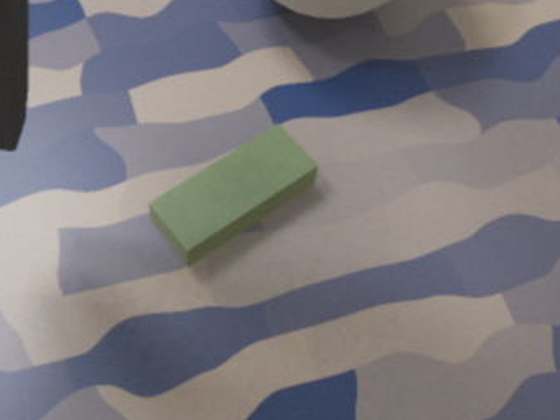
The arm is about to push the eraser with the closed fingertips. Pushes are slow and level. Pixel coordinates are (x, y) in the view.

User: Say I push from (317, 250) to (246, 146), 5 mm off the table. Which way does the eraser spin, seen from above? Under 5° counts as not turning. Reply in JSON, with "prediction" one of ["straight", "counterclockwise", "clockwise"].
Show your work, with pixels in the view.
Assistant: In the view, it goes mostly up.
The center of mass is at (234, 193).
The push's line passes right of the center of mass.
Pushing up, right of the center of mass, turns it counterclockwise.
Answer: {"prediction": "counterclockwise"}
